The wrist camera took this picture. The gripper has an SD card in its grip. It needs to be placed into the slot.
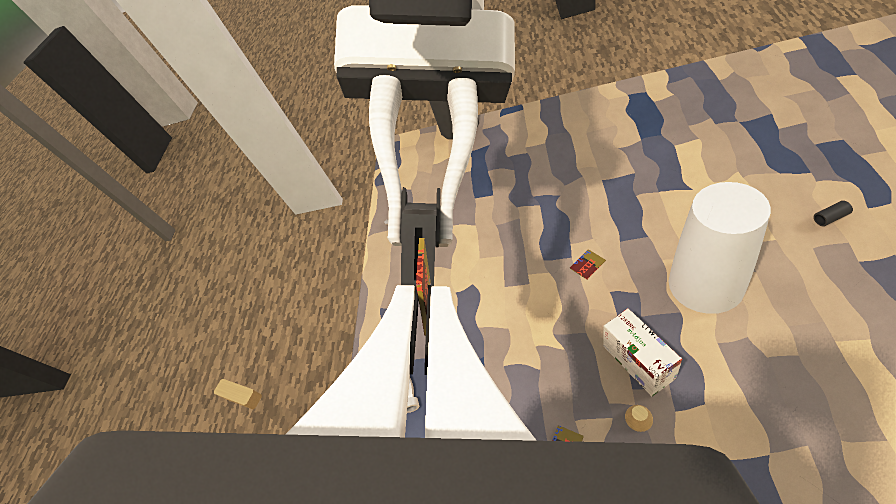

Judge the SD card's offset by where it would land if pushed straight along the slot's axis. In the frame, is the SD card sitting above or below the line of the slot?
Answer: Above

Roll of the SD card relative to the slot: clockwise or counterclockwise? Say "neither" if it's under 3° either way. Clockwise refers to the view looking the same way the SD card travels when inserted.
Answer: counterclockwise

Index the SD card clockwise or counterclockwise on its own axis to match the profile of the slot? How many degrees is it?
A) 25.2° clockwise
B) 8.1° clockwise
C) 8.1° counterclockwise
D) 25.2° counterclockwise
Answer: B

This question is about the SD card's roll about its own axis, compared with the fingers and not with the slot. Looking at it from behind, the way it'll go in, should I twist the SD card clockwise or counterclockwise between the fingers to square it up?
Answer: clockwise

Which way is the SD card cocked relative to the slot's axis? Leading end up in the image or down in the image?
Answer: up

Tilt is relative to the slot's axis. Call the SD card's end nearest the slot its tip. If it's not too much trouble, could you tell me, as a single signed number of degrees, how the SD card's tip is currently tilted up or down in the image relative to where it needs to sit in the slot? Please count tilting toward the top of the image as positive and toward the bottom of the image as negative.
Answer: +18.5°
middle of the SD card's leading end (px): [425, 262]
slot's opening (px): [418, 254]
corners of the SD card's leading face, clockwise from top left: [419, 237], [424, 237], [431, 285], [426, 285]
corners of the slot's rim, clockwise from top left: [414, 227], [422, 227], [421, 280], [413, 280]
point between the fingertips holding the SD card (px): [423, 297]
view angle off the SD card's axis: 33.5°
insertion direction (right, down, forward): [-0.01, -0.25, 0.97]

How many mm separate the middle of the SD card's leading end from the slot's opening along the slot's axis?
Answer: Can't tell exactly from nearly end-on: roughly 17 to 40 mm. A look from the side would help.
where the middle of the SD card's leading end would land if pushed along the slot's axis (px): [426, 250]
